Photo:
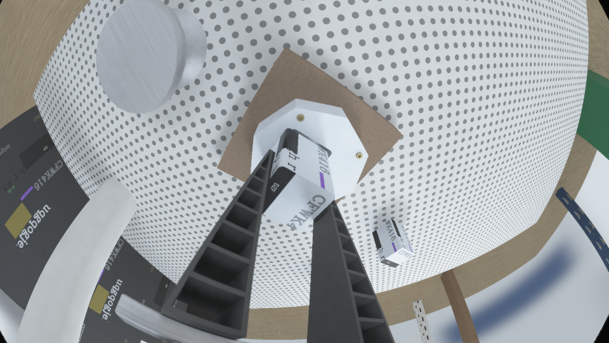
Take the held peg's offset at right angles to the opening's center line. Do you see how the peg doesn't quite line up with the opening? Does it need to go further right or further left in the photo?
It needs to go further right.

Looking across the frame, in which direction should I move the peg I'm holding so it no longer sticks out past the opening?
To the right.

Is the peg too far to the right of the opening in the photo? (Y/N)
N

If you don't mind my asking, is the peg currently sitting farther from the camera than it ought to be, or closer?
closer

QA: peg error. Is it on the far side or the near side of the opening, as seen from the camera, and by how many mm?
Near side, 2 mm
